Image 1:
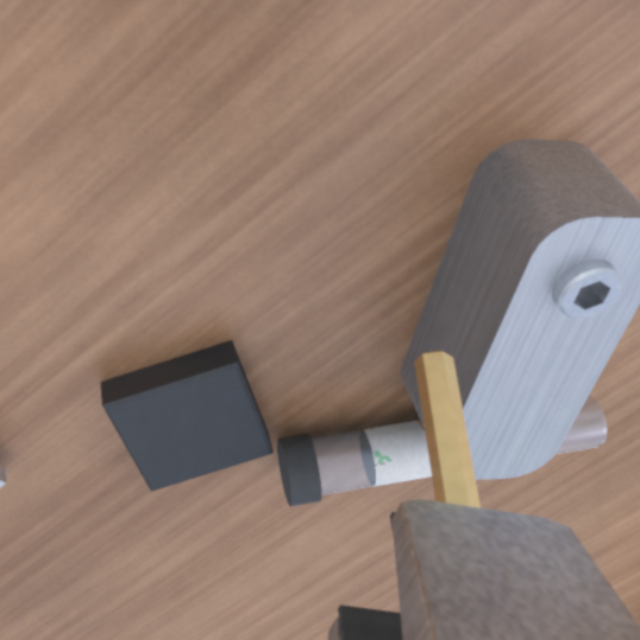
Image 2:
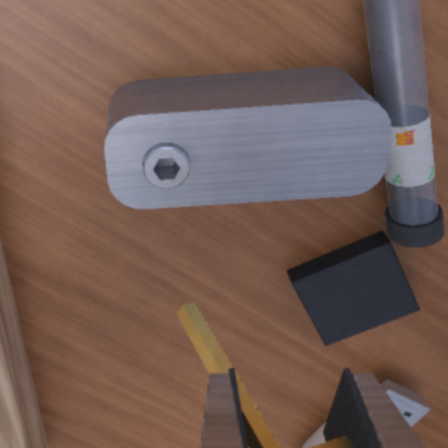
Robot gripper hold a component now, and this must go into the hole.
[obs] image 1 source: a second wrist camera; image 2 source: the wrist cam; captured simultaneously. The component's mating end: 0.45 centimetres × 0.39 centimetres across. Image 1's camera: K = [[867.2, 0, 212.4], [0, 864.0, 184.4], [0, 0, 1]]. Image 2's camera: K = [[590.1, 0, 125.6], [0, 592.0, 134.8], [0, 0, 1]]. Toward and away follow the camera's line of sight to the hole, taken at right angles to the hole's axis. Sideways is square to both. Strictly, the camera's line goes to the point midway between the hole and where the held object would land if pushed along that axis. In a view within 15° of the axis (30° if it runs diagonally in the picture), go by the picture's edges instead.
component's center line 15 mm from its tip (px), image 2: (223, 373)
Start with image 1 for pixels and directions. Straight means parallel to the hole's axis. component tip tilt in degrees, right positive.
17
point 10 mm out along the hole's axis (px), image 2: (169, 197)
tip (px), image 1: (433, 357)
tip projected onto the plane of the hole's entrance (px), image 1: (408, 307)
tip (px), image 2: (187, 310)
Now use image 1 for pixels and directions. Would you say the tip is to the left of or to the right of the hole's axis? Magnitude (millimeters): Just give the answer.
21 mm left
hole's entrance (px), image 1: (592, 295)
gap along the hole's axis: 9 mm
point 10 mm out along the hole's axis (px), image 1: (633, 350)
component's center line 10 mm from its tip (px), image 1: (446, 439)
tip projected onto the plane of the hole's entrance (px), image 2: (183, 279)
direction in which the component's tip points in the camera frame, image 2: [-0.32, -0.47, 0.83]
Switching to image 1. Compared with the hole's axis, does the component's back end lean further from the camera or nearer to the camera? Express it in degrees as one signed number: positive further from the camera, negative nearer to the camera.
10
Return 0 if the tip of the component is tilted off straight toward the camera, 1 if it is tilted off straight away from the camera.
0
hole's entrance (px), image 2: (166, 169)
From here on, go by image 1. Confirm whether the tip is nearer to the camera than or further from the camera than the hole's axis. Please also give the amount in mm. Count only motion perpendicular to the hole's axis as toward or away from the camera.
15 mm nearer
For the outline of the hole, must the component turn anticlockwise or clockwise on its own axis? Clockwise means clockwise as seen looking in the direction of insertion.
anticlockwise
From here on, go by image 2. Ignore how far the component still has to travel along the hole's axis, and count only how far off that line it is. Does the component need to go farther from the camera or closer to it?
Closer to the camera, by 26 mm.
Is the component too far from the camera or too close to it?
Too far from the camera, by 26 mm.
